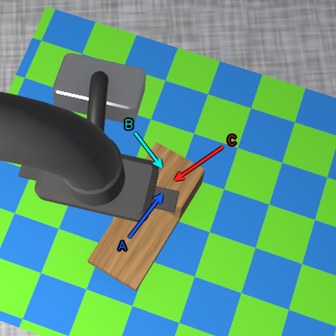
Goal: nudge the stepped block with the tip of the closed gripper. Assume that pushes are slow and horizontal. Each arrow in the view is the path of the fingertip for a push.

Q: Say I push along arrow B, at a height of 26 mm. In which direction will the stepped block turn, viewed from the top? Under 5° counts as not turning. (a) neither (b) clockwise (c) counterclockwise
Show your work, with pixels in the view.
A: The push goes from (135, 133) to (160, 166).
In the view, it goes mostly down.
The center of mass is at (158, 198).
The push's line passes right of the center of mass.
Pushing down, right of the center of mass, turns it clockwise.
Answer: b
